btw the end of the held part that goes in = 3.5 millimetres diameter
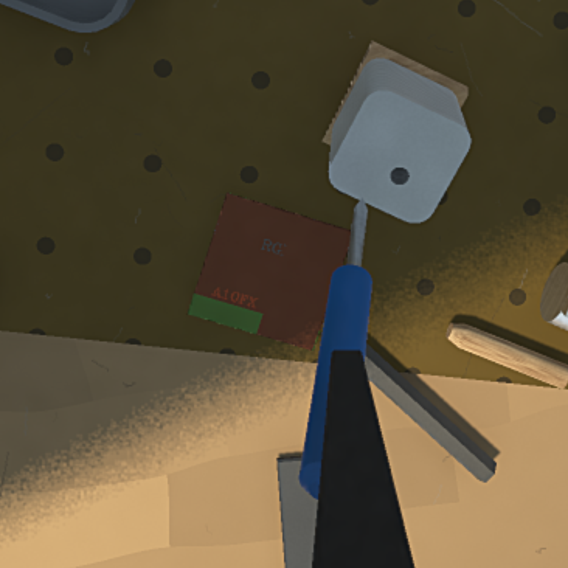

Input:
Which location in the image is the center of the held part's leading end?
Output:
(362, 198)
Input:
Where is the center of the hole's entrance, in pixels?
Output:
(399, 176)
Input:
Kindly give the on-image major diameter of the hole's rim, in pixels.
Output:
19 px
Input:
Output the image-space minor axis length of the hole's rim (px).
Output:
18 px
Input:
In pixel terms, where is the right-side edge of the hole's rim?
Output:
(409, 175)
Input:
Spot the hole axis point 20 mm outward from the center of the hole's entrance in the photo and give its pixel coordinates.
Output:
(403, 210)
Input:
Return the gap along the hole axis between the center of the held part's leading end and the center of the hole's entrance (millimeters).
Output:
1.6 mm
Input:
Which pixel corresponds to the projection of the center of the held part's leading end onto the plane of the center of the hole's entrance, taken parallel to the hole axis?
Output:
(362, 195)
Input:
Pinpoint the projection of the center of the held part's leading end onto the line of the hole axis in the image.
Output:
(400, 178)
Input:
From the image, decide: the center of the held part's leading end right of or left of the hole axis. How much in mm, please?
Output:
Left, 10.0 mm
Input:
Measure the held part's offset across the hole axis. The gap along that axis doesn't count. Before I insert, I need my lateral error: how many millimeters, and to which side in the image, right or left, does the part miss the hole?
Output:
10.0 mm, left
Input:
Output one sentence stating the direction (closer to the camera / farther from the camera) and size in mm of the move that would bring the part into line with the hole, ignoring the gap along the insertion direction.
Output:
Move it 5.0 mm closer to the camera.
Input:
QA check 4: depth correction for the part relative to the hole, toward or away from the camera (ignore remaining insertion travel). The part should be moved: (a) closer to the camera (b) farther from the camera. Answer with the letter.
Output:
a
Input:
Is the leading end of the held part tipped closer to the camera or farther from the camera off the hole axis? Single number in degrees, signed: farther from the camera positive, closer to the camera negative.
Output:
-10
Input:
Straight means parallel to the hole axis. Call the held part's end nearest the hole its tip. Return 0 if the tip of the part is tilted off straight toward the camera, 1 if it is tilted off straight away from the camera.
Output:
0
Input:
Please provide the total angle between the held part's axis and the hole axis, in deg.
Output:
11°
